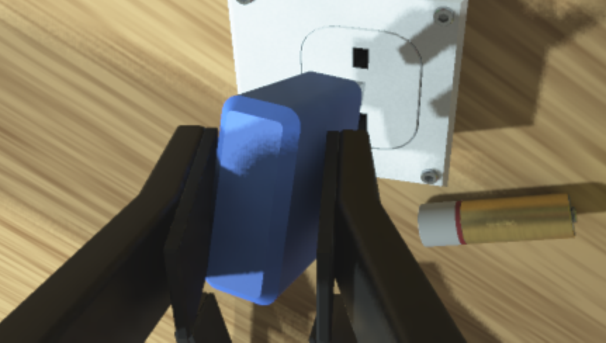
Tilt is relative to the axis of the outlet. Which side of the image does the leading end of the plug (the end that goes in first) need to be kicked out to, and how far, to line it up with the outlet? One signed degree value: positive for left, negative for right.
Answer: 16°
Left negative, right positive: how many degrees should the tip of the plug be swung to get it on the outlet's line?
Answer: -16°
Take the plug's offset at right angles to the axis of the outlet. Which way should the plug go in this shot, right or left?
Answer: It should go left.
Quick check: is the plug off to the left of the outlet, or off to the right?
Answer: It's off to the right.
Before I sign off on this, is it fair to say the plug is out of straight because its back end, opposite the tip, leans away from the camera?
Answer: No
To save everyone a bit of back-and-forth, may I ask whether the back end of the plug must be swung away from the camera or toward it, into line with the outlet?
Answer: Away
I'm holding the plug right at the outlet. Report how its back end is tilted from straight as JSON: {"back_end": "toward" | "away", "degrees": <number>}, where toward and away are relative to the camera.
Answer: {"back_end": "toward", "degrees": 25}
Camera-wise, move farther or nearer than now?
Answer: Nearer
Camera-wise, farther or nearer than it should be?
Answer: Farther
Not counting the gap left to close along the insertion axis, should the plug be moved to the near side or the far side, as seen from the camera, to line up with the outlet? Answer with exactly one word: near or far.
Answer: near
